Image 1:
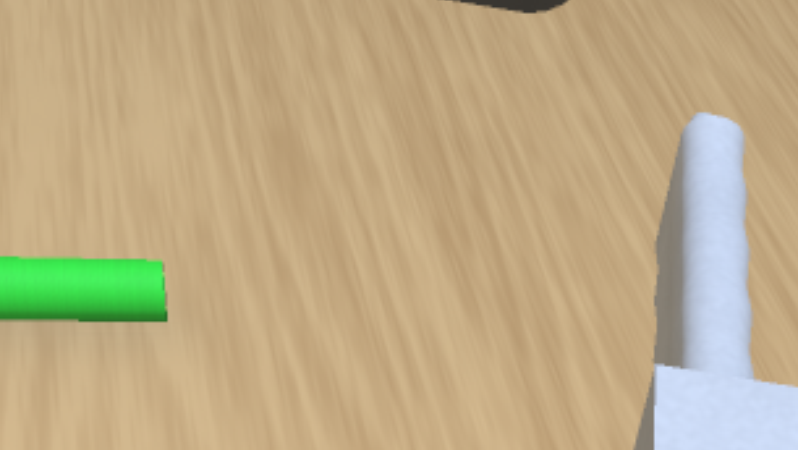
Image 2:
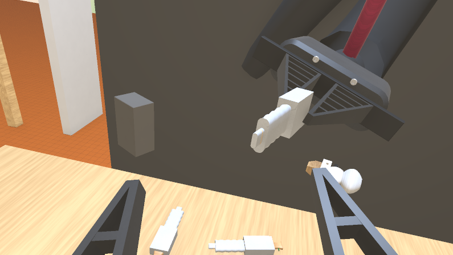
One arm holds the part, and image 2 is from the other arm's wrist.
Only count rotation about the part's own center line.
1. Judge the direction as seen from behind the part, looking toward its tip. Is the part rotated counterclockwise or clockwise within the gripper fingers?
clockwise
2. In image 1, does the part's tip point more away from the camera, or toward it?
away
